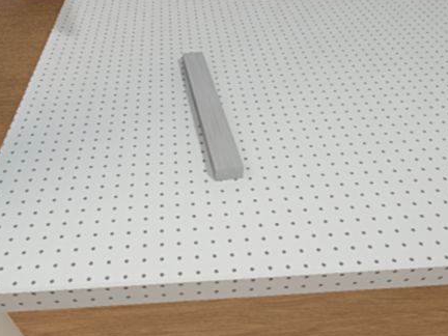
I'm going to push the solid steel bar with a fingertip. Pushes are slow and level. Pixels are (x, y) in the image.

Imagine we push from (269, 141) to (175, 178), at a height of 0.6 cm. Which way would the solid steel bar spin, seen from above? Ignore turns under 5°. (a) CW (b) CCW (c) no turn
a
